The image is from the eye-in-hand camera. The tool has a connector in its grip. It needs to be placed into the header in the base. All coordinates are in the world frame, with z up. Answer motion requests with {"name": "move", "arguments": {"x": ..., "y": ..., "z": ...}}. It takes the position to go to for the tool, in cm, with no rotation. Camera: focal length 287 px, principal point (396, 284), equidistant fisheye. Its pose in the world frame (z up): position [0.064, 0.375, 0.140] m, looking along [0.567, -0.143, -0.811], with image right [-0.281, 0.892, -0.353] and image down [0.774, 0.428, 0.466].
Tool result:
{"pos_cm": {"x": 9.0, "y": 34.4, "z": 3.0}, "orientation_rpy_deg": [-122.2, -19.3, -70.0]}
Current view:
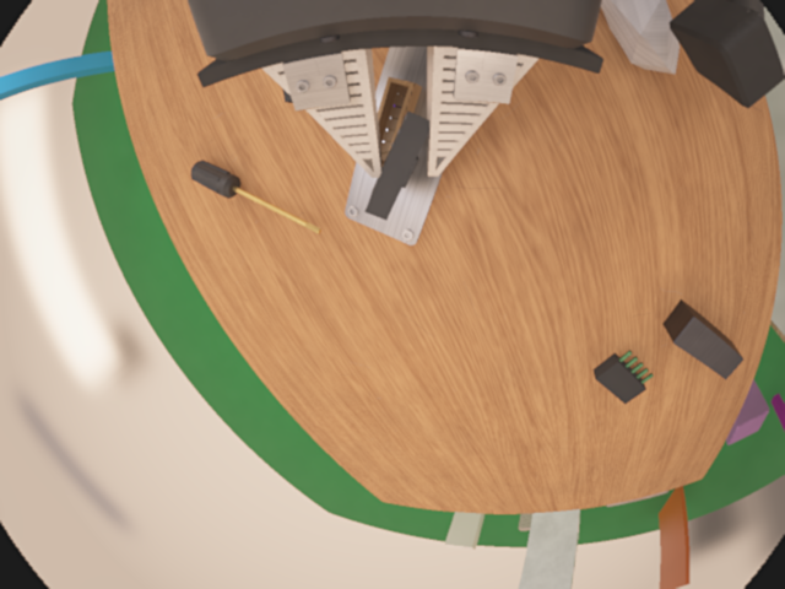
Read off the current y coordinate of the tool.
34.4

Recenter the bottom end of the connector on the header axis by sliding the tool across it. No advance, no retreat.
{"name": "move", "arguments": {"x": 7.9, "y": 33.2, "z": 3.0}}
